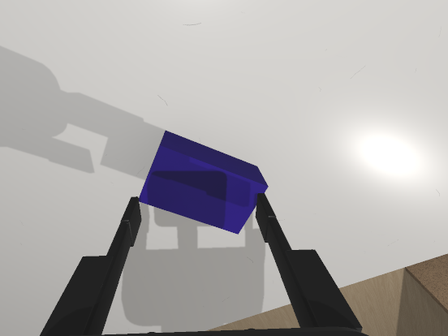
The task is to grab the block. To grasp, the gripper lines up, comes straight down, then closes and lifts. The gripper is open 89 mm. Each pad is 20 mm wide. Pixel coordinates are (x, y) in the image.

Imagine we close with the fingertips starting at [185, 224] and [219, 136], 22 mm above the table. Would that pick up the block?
Yes.
